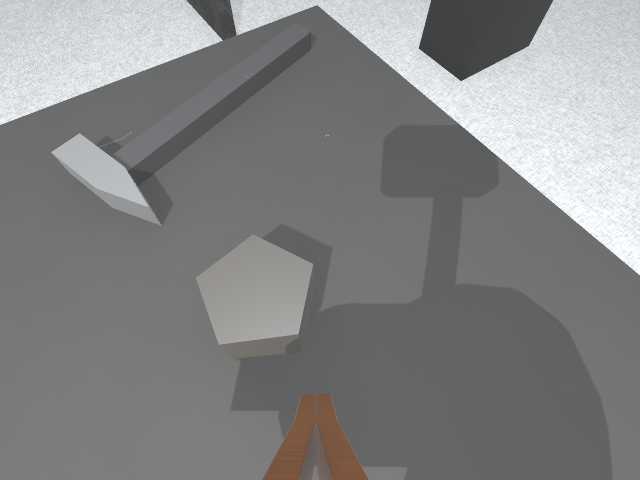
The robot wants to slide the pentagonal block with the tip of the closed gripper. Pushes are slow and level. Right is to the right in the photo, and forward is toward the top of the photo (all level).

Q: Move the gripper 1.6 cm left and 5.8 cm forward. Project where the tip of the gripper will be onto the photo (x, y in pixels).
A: (286, 293)

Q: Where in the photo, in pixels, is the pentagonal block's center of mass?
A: (261, 301)

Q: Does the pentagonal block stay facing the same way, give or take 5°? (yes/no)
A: no

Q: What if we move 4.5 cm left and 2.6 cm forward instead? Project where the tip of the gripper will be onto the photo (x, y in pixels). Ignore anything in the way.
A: (223, 354)

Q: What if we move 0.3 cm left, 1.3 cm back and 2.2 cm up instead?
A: (308, 443)
